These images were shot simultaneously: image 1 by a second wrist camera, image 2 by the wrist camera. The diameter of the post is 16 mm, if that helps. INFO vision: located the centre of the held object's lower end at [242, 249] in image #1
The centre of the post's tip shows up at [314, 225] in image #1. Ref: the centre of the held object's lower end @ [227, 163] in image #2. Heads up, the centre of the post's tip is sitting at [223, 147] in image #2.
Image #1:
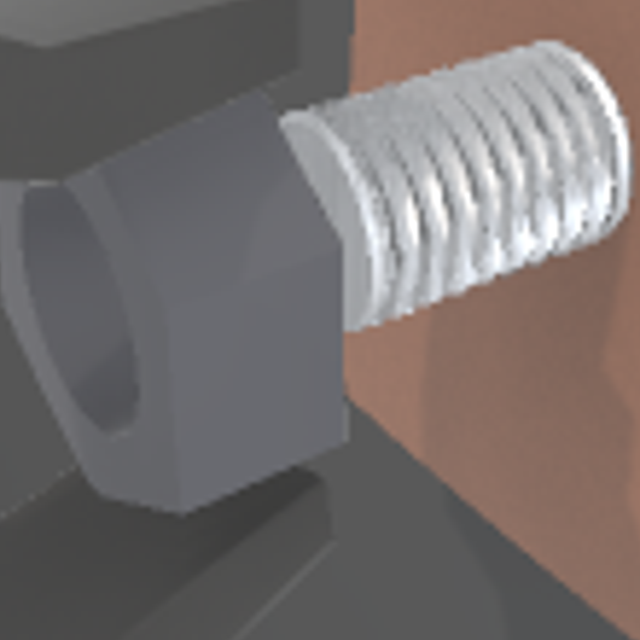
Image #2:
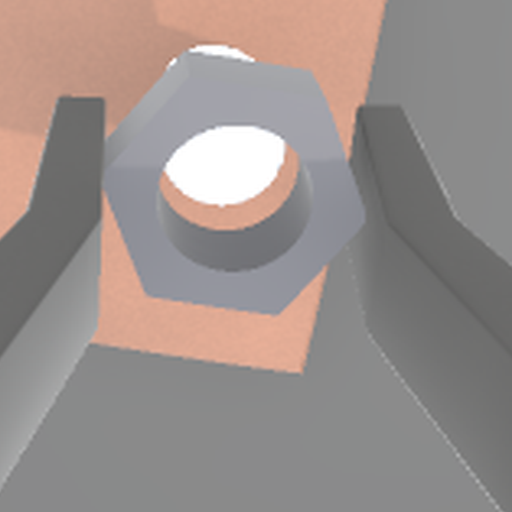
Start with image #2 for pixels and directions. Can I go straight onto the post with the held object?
Yes. It's lined up and straight, so push it straight on.
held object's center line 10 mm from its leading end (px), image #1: [121, 291]
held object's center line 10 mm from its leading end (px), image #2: [232, 189]
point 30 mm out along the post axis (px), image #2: [241, 230]
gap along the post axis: 0.6 cm
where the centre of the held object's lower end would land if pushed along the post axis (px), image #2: [223, 148]
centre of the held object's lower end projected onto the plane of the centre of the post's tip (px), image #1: [315, 224]
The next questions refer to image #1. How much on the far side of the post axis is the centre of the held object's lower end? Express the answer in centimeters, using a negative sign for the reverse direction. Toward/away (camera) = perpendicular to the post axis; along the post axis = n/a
0.0
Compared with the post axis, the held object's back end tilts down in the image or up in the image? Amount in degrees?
0°
